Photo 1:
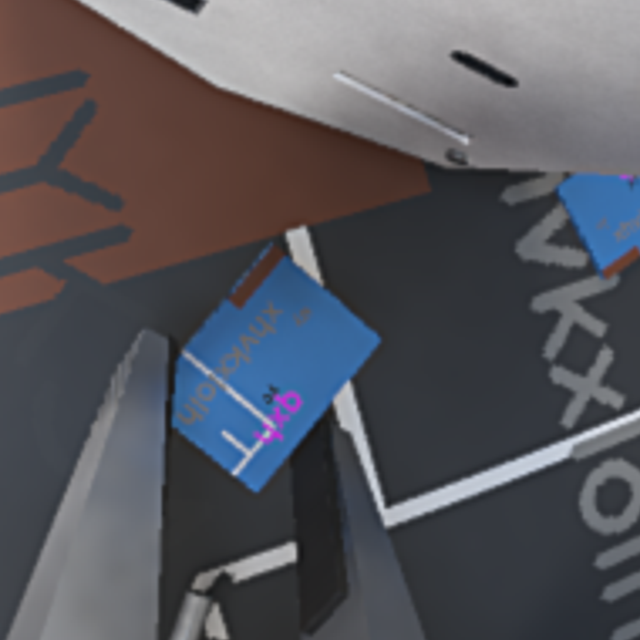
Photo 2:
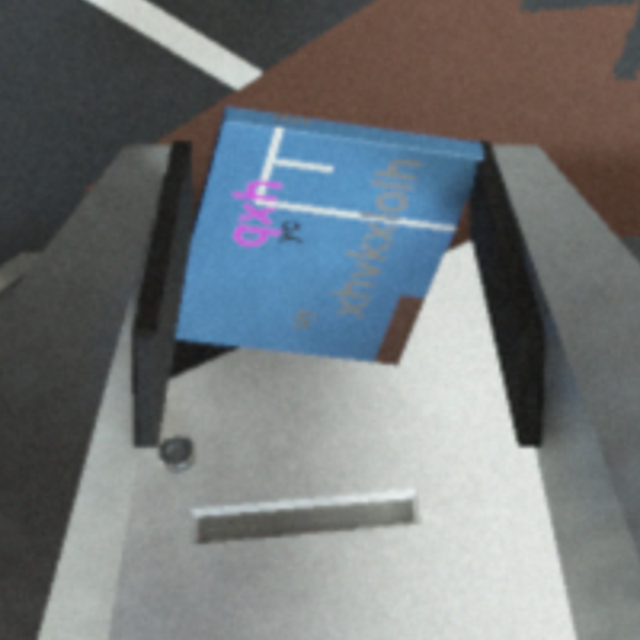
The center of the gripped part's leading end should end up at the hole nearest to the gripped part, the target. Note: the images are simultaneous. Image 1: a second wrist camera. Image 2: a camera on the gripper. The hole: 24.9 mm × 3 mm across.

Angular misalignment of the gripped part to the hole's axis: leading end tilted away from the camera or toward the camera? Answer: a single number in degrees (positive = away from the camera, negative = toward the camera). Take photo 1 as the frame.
-1
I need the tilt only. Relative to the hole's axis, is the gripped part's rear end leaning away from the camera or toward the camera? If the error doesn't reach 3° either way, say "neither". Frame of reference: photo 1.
neither
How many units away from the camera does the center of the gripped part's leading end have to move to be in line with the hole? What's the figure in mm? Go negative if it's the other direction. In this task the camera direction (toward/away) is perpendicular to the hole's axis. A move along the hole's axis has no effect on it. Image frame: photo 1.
-3.2
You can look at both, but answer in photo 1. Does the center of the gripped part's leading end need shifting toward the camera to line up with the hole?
yes
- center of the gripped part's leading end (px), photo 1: (327, 291)
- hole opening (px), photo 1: (406, 108)
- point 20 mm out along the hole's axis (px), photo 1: (363, 219)
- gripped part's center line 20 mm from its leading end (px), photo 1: (247, 388)
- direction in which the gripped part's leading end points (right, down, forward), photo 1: [0.63, -0.77, 0.10]
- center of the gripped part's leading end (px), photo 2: (283, 344)
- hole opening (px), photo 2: (304, 516)
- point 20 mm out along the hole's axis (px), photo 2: (292, 433)
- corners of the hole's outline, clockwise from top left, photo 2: (195, 514), (412, 495), (414, 519), (196, 538)
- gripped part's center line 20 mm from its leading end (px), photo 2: (326, 217)
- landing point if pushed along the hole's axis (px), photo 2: (303, 489)
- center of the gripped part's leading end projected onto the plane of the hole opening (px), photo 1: (398, 111)
